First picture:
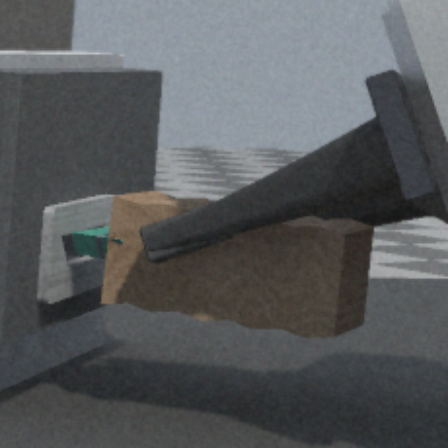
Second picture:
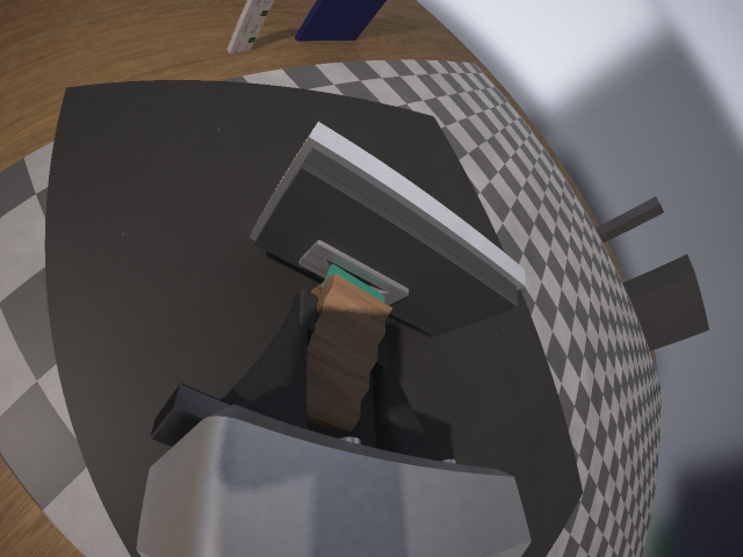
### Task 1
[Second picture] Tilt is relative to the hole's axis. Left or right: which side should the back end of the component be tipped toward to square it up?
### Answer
Right
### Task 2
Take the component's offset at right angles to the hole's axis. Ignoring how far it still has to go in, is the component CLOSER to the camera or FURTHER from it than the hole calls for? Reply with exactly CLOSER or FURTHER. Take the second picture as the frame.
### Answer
CLOSER
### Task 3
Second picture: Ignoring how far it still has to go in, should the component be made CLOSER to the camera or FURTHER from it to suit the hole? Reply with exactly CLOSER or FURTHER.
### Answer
FURTHER
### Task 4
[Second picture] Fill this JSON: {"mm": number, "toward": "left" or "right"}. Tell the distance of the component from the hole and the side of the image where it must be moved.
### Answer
{"mm": 1.4, "toward": "left"}
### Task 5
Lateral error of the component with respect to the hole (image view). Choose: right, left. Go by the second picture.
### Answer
Right
